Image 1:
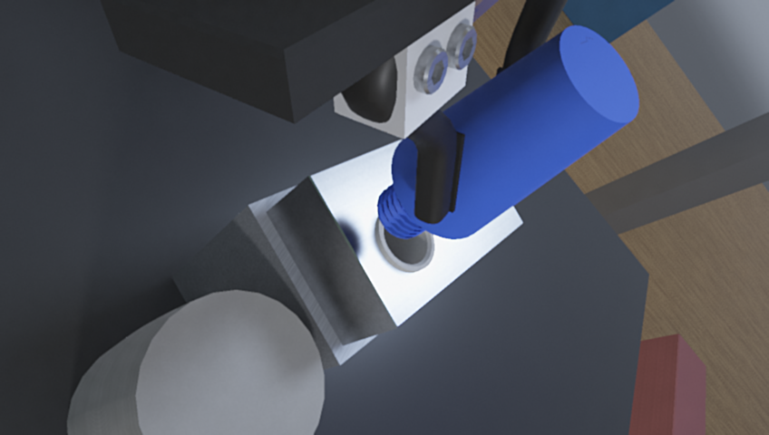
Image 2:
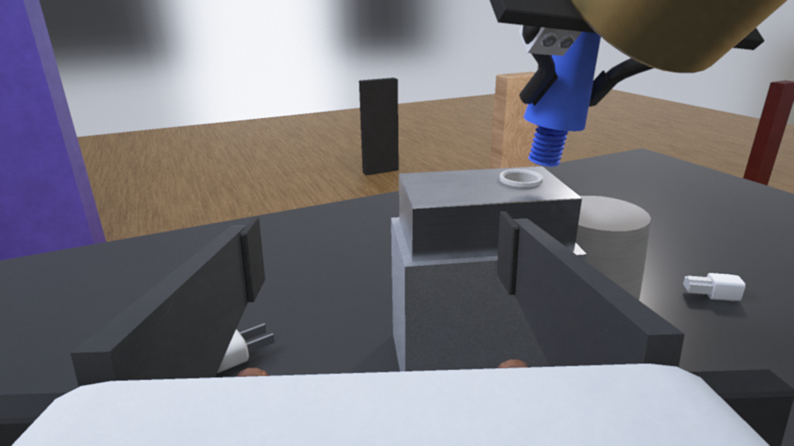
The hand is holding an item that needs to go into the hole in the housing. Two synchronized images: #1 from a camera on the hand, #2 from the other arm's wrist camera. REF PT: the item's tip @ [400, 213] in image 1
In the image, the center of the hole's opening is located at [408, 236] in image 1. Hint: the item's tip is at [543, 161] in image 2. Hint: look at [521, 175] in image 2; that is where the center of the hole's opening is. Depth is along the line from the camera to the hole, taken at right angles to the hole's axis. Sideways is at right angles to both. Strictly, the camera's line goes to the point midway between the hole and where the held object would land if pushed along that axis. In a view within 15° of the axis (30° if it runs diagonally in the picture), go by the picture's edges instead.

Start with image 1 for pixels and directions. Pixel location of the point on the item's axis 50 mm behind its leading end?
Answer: [529, 122]
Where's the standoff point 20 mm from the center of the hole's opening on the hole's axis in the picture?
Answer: [454, 211]
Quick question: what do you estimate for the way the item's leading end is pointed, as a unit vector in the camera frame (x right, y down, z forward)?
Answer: [-0.49, 0.35, 0.80]
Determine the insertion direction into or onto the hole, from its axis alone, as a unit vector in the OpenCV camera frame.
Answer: [-0.60, 0.36, 0.72]
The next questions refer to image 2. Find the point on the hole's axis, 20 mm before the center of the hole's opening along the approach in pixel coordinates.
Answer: [524, 138]
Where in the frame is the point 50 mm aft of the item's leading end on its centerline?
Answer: [570, 58]
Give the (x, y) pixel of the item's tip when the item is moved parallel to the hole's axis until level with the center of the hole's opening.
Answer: [541, 179]
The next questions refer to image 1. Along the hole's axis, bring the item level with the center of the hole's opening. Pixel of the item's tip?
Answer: [379, 225]
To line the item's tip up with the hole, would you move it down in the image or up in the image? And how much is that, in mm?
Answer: down, 7.0 mm
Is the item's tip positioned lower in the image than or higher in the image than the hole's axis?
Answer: higher
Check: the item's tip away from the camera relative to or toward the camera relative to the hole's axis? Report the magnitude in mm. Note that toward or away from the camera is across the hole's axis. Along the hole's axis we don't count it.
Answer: toward, 8.3 mm
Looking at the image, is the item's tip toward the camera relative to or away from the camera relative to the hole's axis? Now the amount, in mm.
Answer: toward, 8.3 mm
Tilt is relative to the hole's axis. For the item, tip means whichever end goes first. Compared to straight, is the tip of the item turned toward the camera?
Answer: No
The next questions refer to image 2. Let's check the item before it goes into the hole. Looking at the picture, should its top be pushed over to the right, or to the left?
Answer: Left
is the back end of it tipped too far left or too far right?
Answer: right
